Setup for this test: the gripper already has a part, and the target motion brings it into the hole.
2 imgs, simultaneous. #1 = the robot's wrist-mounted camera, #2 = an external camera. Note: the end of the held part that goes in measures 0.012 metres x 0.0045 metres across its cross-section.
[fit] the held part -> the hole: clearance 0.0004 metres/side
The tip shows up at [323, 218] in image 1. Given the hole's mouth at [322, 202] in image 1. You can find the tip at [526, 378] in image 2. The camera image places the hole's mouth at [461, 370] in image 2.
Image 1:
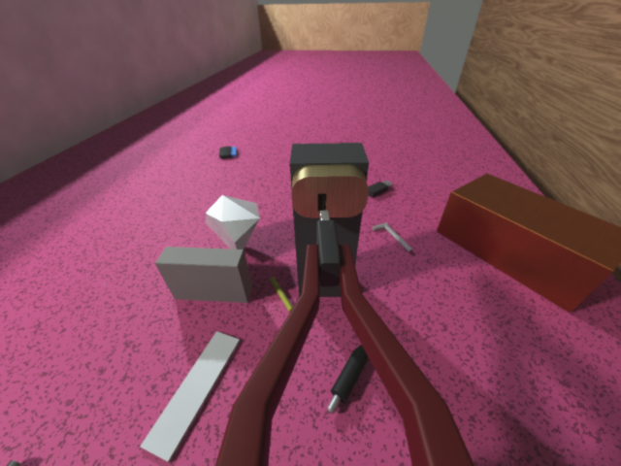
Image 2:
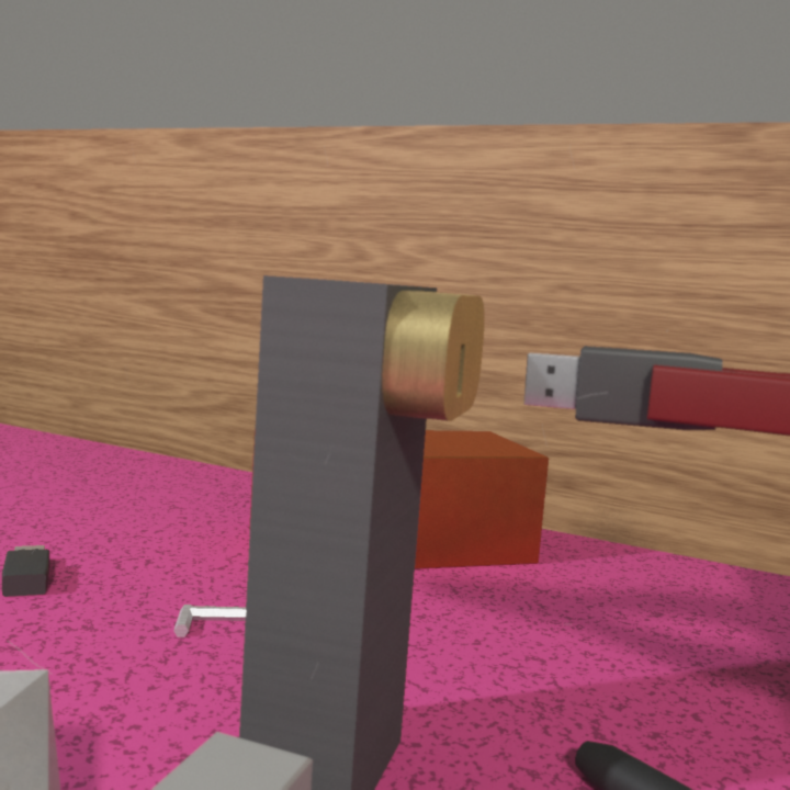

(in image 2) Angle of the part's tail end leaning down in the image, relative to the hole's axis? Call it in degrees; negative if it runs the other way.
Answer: -1

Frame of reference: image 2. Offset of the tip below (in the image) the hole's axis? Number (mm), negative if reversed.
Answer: 0

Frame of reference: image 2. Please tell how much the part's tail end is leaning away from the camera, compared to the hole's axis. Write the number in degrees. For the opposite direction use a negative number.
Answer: +2

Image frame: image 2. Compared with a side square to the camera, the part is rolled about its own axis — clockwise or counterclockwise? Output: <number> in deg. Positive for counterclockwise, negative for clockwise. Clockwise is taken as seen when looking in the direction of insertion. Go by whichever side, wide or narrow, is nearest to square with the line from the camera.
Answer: +5
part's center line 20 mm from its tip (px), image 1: [326, 242]
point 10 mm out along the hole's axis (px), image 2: [502, 374]
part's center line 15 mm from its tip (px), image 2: [591, 383]
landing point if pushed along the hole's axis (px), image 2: [461, 371]
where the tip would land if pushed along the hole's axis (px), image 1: [322, 203]

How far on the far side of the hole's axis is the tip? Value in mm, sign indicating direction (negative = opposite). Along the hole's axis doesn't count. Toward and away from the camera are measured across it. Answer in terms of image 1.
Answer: +1
